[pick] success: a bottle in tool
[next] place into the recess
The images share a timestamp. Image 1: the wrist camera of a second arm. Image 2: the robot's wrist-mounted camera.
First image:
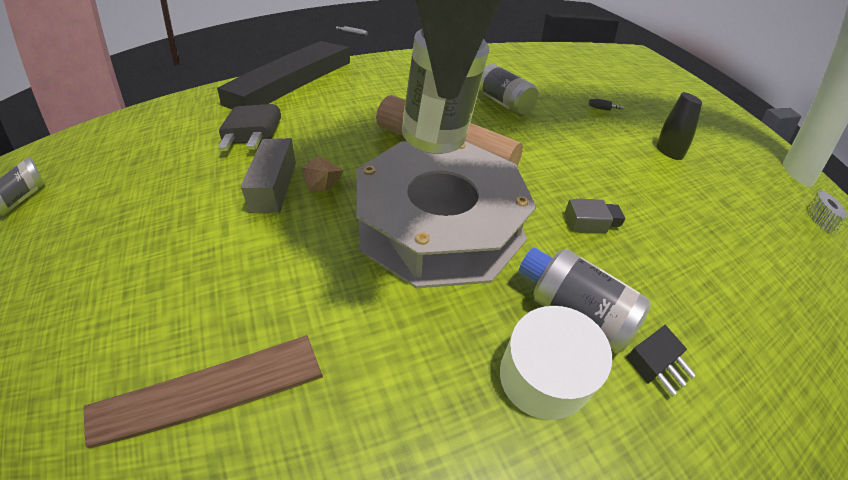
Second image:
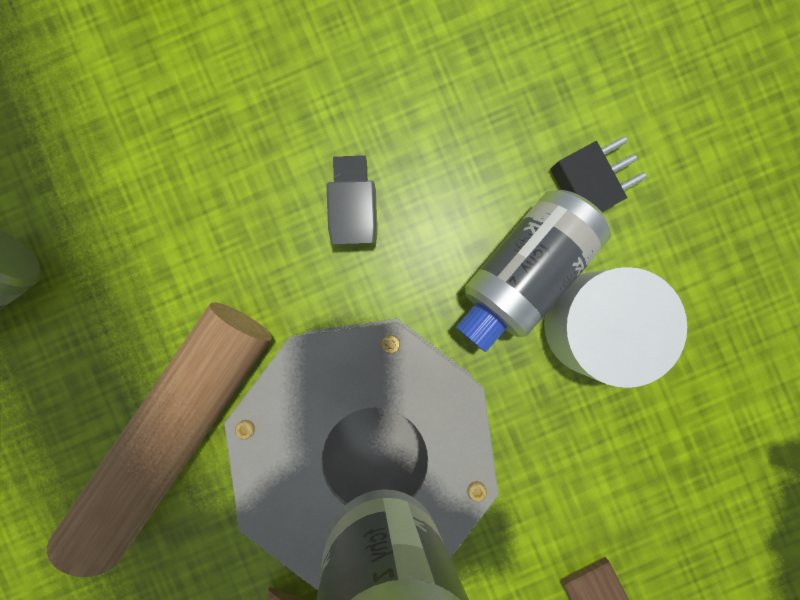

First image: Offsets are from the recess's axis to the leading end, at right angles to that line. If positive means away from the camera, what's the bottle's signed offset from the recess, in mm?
-4.4 mm

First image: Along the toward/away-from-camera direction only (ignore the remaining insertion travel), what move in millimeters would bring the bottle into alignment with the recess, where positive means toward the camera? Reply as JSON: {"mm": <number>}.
{"mm": -4.4}

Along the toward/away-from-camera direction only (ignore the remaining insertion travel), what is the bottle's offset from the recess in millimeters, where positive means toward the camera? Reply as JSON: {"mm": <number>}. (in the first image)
{"mm": 4.4}

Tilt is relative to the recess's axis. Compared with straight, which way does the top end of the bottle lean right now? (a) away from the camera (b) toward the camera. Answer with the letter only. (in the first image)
b

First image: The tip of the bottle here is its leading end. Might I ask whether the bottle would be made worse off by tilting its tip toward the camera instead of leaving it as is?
No

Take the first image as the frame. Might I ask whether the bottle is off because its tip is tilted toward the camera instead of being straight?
No

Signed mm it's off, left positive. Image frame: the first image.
6.8 mm

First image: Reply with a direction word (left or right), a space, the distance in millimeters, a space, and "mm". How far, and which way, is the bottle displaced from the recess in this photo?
left 6.8 mm

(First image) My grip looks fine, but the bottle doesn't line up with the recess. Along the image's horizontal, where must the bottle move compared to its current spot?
To the right of it.

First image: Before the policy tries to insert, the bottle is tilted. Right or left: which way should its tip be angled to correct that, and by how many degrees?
Right, 6 degrees

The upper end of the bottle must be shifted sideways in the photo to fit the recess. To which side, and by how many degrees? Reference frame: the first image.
Left, 6°
